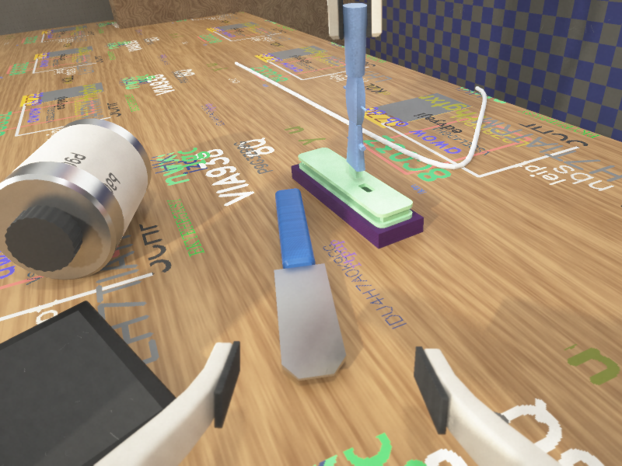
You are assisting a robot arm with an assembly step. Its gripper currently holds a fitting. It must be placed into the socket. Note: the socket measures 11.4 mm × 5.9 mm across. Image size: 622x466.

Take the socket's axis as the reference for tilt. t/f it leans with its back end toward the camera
true
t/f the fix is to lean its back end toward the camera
false
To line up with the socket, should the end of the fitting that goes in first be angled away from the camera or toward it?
toward
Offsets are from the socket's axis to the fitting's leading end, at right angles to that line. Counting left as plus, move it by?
-6.5 mm
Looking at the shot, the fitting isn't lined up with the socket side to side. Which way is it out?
Left
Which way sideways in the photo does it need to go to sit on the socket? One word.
right
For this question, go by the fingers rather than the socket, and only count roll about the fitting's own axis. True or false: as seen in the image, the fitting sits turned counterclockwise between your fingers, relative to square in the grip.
True
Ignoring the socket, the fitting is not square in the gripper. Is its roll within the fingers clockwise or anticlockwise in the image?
Anticlockwise
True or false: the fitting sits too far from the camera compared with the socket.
True
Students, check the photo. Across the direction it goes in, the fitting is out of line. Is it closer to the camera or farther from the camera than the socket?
Farther
